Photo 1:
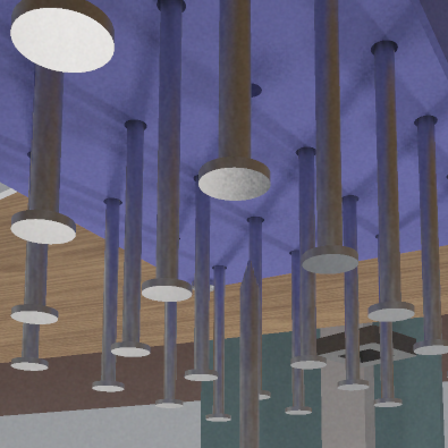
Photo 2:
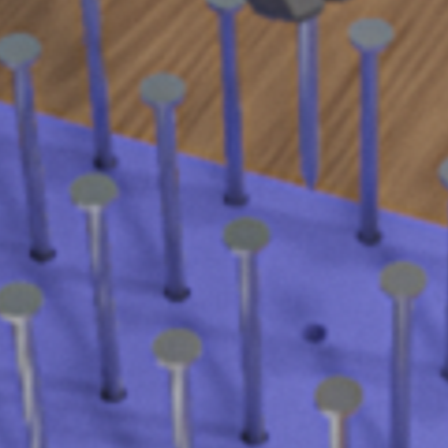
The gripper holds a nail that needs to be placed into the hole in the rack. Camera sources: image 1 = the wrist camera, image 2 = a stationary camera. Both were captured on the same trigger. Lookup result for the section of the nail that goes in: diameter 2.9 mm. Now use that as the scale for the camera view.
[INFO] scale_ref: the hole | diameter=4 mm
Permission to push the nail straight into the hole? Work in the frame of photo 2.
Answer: Yes. It's lined up and straight, so slide it straight in.
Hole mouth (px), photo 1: [249, 90]
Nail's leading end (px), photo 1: [249, 260]
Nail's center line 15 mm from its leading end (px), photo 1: [249, 355]
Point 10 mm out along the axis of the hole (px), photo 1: [249, 149]
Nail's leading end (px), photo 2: [310, 191]
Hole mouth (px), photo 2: [314, 333]
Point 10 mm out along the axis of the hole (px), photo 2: [313, 285]
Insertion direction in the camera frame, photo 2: [-0.04, 0.65, 0.76]
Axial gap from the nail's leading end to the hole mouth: 2.85 cm
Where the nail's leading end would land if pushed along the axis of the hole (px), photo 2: [313, 332]
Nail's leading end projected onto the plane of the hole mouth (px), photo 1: [249, 89]
